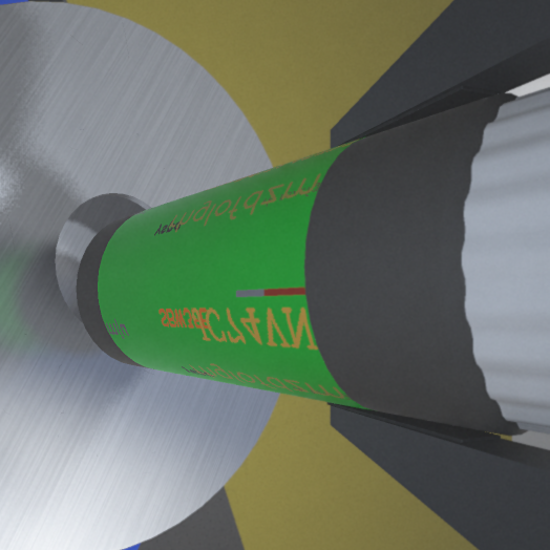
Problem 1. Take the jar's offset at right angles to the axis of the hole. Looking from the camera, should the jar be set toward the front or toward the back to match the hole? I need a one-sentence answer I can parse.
It should be set toward the back.

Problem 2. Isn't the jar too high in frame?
No
